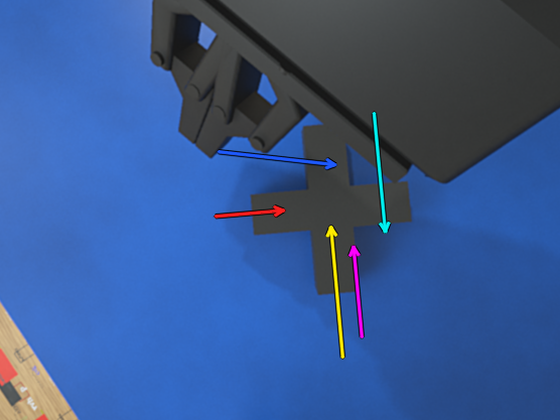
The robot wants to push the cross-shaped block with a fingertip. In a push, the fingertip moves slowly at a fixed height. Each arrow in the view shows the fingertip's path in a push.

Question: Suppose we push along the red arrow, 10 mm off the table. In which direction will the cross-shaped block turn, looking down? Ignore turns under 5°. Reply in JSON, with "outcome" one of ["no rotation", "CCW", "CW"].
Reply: {"outcome": "no rotation"}
